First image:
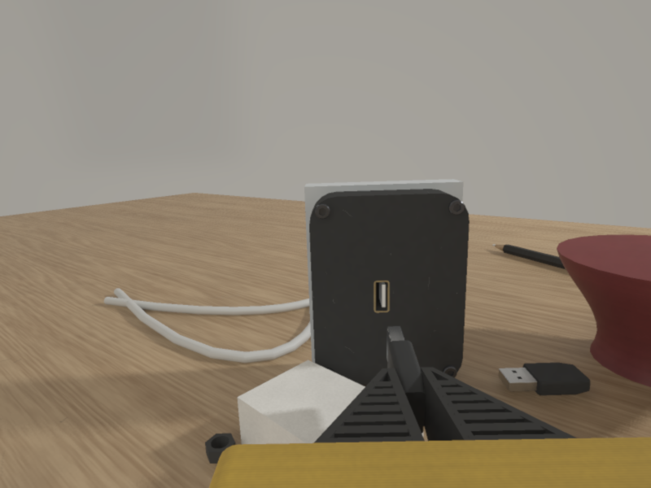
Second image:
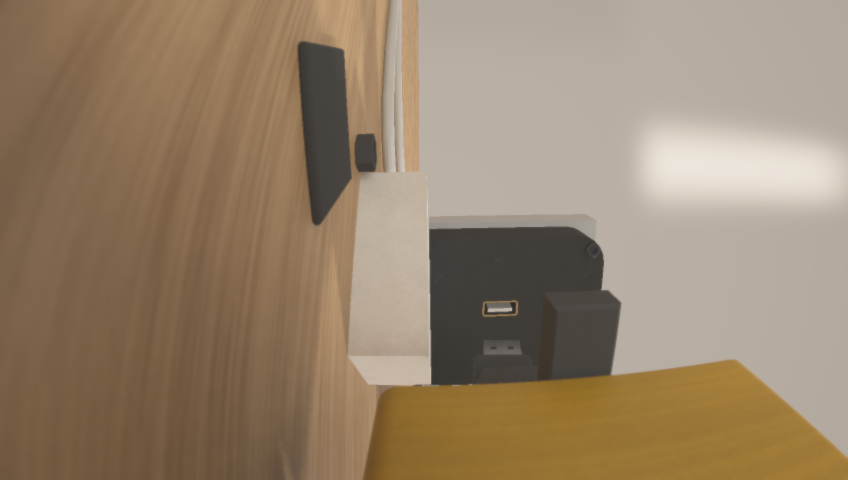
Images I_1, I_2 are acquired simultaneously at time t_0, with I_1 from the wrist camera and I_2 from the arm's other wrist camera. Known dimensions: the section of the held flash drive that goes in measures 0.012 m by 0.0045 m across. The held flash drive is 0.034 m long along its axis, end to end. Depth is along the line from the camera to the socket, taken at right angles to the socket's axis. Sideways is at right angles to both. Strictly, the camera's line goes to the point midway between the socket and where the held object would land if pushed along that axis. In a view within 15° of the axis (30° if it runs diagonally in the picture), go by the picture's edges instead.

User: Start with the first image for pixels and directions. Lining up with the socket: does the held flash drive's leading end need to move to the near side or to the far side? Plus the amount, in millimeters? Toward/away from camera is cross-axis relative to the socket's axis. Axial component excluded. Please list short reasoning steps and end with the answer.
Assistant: The first image: tip at [393, 341], socket at [381, 296]
The second image: tip at [501, 346], socket at [500, 308]
Let g be the gap along the axis, d the offset away from the first image's camera, and s the offset to the right in the first image
s ≈ -1.0 mm
In the first image it looks 15.4 mm out along the axis: 0.37 g + 0.93 d + 0.01 s = 15.4
In the second image it looks 11.5 mm out along the axis: 0.4 g - 0.07 d + 0.91 s = 11.5
Solving: g = 31.7 mm, d = 4.0 mm
Answer: Near side, 4.0 mm
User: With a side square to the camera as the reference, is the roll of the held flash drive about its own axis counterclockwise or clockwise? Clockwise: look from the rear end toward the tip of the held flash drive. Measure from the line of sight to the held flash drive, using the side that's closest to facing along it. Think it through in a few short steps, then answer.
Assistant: Across its tip, its midline runs from [386, 341] to [399, 341]
Square to the camera, that would run from [386, 343] to [399, 339]
So it's rolled about 14° clockwise
Answer: Clockwise
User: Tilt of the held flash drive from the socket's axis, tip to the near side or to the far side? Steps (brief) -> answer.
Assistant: Tip at [393, 341]
30 mm back along its center line: [410, 403]
If it were straight, that would be at [409, 392]
The difference has a component of 11.2 px to the far side
At about 3.3 px/mm, that's 11.2 / 3.3 = 3.4 mm
Its rear end leans asin(3.4 / 30) = 7° that way, so its tip points to the near side
Answer: Near side
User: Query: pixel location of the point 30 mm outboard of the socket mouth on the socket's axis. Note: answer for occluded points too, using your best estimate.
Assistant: [391, 327]
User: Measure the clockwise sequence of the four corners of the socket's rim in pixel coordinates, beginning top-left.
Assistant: [375, 282], [387, 281], [387, 310], [375, 311]
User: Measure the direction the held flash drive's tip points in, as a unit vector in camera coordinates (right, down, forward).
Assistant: [0.00, -0.34, 0.94]
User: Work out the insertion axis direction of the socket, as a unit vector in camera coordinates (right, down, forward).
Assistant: [0.01, -0.23, 0.97]
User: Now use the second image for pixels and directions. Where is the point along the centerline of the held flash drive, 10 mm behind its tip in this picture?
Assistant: [502, 361]
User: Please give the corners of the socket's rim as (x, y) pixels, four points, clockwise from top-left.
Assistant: [484, 303], [516, 301], [515, 314], [484, 315]
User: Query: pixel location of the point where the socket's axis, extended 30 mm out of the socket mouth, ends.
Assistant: [513, 342]
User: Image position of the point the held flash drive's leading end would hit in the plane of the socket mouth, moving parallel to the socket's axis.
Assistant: [489, 309]
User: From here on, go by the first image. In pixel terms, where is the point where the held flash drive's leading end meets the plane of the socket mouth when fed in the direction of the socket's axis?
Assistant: [382, 306]
